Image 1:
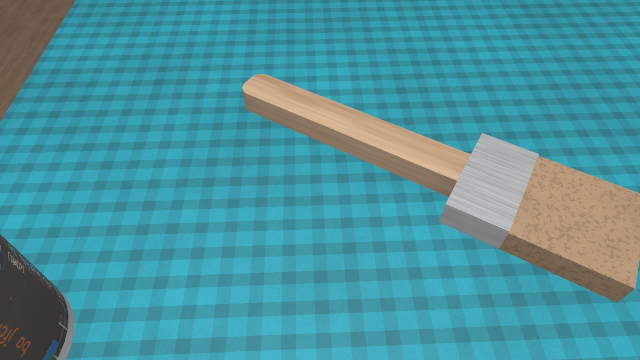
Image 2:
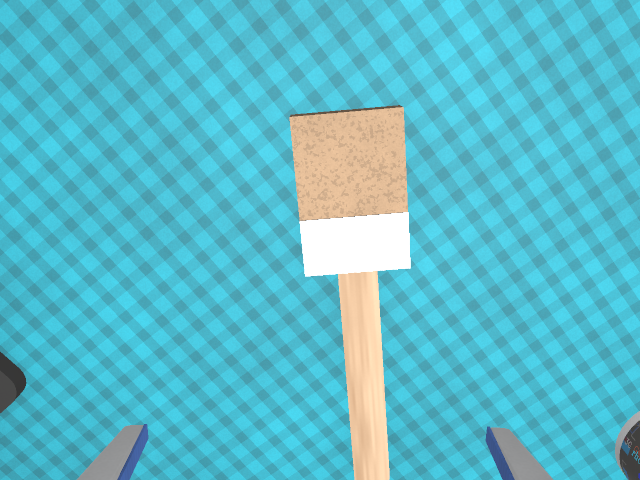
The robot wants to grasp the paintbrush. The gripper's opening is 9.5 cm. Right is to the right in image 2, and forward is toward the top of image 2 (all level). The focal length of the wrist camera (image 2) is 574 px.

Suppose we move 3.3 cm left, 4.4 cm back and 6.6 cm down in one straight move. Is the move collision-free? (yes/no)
yes

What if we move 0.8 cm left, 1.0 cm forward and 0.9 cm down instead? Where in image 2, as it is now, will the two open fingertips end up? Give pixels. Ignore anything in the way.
(126, 382) and (452, 384)

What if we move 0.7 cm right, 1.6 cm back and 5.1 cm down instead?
(210, 384) and (464, 386)

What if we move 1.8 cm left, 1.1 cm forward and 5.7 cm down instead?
(141, 310) and (398, 312)
